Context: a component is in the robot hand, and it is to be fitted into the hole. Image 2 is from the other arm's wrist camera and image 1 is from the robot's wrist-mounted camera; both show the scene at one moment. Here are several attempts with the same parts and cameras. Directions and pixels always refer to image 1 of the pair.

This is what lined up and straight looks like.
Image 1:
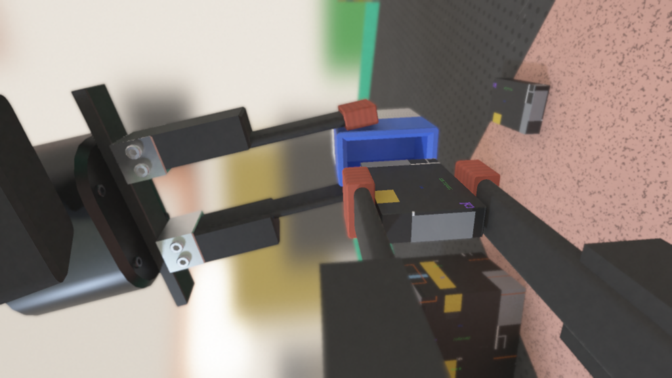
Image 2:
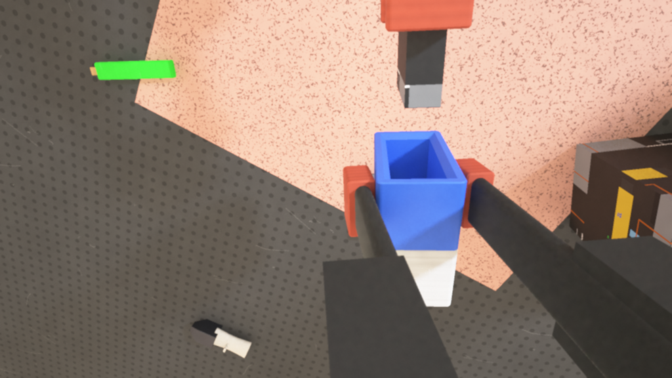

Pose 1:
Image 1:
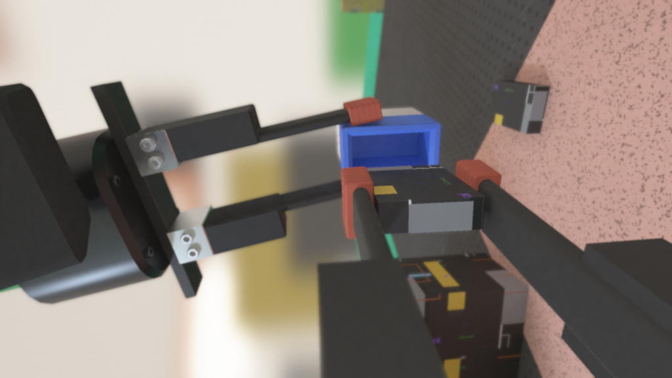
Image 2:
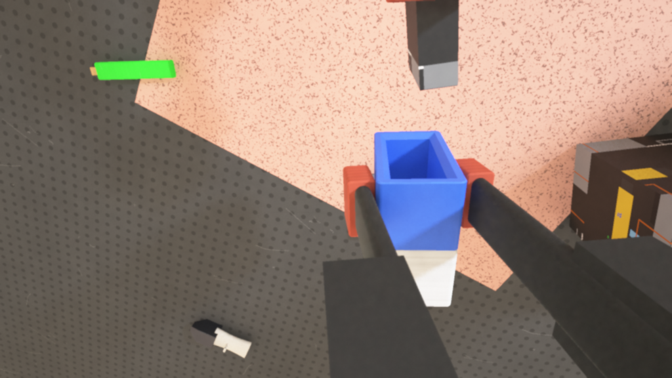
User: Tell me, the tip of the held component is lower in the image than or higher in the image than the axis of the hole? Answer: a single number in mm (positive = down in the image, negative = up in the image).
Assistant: 3.8
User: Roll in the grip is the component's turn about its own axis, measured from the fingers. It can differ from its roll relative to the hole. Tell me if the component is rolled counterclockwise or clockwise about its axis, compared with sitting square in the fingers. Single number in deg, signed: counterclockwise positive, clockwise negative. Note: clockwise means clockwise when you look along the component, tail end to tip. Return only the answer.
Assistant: 0
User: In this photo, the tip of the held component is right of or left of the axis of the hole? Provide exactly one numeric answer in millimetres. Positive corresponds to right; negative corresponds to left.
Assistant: -1.1
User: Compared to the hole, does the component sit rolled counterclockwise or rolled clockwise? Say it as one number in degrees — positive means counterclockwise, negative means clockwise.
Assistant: 0
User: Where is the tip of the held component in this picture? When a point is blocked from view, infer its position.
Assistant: (400, 178)
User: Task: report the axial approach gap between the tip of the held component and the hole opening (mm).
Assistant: 25.0 mm
